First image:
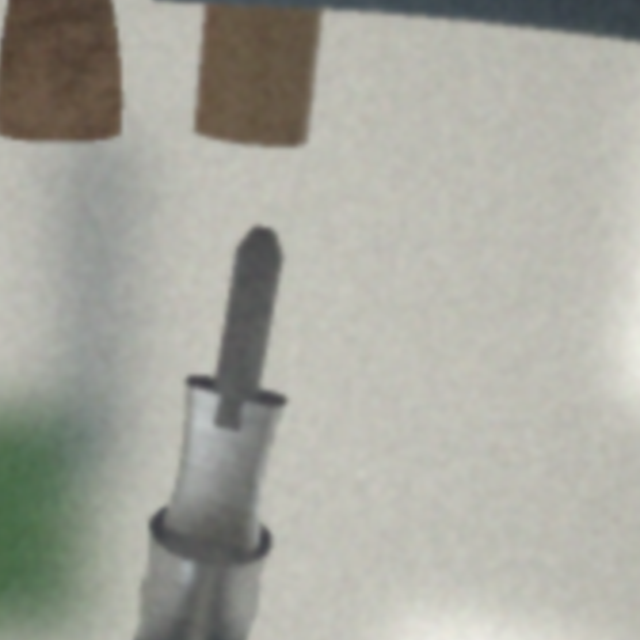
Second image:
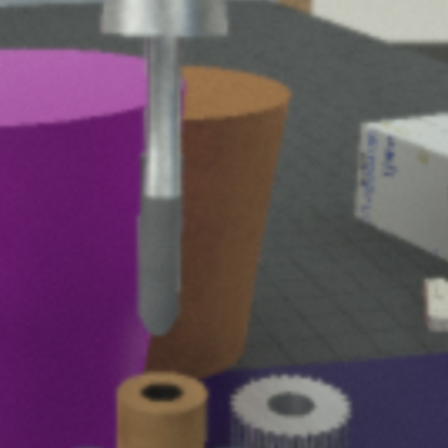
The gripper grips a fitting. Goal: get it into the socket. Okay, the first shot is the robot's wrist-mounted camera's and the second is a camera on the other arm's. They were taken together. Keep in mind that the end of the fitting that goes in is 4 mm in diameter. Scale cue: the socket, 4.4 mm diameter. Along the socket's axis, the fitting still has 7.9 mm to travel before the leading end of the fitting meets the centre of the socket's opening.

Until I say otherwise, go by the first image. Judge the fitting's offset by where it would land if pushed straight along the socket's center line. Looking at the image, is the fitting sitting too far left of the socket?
No

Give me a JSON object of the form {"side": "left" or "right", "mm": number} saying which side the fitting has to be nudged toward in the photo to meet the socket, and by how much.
{"side": "left", "mm": 2}

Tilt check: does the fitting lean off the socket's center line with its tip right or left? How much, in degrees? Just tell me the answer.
Right, 3°

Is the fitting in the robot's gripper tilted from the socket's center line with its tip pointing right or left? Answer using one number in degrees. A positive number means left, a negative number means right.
-3
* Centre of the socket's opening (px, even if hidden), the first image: (250,135)
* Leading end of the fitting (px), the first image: (263,229)
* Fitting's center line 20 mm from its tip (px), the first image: (227,443)
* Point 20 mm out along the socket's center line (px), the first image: (226,362)
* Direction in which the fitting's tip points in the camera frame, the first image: [0.13, -0.89, -0.43]
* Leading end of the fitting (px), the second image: (158,331)
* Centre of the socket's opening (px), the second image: (161,392)
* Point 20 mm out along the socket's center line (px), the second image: (164,208)
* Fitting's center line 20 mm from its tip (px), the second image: (162,131)
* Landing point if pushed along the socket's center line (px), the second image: (157,400)
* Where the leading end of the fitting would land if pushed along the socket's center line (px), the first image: (274,137)

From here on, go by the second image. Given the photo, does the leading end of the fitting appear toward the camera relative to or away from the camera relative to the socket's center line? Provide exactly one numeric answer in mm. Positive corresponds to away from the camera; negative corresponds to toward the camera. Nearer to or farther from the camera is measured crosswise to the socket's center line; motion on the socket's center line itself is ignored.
-2

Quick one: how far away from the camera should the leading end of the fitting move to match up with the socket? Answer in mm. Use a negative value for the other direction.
2

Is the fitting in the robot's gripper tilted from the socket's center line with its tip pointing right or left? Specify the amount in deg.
Left, 1°
